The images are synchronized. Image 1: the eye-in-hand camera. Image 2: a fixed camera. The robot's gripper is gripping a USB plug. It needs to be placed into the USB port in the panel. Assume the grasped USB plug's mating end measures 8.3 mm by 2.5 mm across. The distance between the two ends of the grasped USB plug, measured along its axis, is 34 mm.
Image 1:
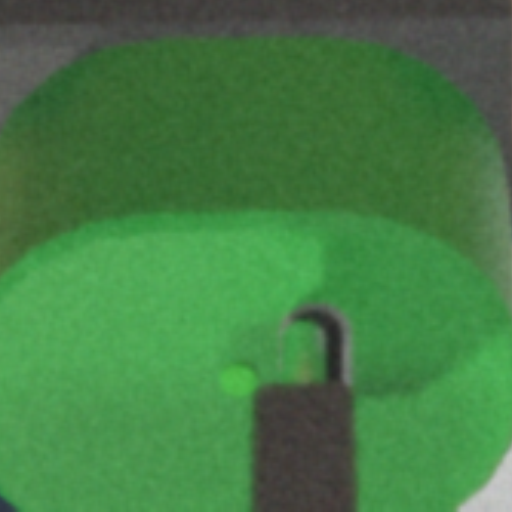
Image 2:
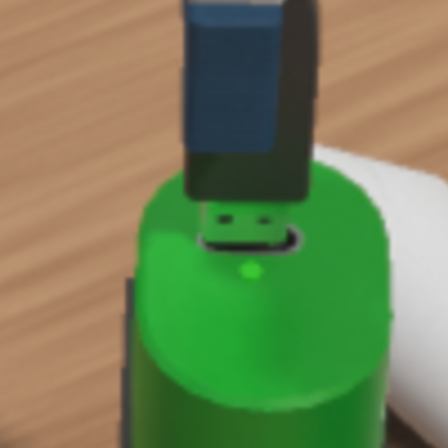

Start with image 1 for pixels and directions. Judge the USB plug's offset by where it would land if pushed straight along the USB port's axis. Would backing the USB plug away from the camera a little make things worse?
No

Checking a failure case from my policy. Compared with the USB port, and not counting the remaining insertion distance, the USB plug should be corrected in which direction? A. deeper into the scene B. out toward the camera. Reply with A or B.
A

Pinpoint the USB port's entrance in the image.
[315, 375]

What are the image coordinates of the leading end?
[302, 380]

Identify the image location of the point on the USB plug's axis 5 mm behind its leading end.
[303, 439]

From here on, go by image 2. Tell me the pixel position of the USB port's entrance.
[249, 238]

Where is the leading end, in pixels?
[242, 234]

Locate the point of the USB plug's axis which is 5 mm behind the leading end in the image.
[245, 197]

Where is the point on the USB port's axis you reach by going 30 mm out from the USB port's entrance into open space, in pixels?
[264, 10]

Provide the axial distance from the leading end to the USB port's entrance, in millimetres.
1.3

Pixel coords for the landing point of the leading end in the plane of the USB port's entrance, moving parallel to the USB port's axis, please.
[242, 244]

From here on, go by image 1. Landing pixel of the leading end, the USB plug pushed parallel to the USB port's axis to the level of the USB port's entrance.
[302, 365]
